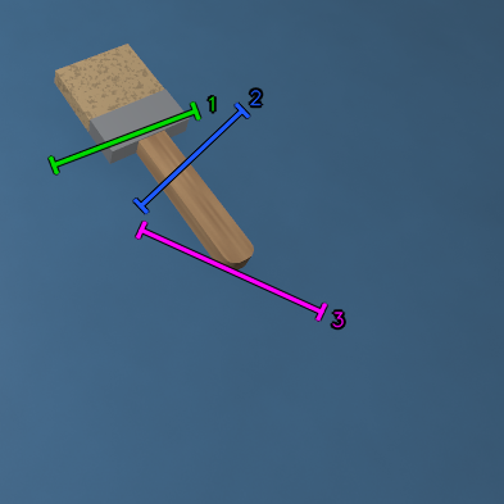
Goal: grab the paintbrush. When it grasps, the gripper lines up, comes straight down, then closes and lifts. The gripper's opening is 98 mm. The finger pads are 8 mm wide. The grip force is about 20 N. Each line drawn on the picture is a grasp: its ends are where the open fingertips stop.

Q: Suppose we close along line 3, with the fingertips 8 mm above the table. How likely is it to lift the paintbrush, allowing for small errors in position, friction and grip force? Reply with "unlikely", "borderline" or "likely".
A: unlikely
